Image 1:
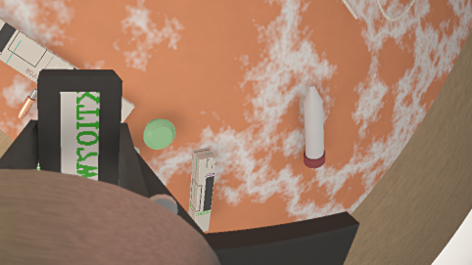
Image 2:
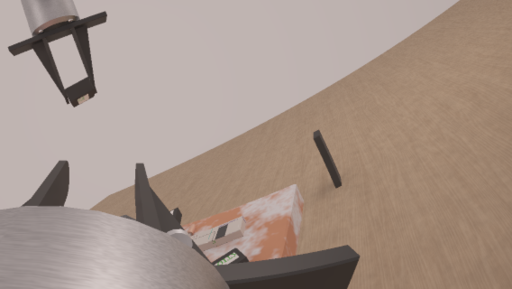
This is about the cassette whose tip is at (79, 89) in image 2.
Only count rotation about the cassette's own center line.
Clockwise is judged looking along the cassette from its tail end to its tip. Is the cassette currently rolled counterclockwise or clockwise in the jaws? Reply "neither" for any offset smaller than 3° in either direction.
Clockwise
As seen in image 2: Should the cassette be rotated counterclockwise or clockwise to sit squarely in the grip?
Clockwise
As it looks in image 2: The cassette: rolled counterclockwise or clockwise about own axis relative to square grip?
Counterclockwise
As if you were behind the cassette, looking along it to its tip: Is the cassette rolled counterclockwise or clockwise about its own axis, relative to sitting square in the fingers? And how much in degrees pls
Clockwise, 8°
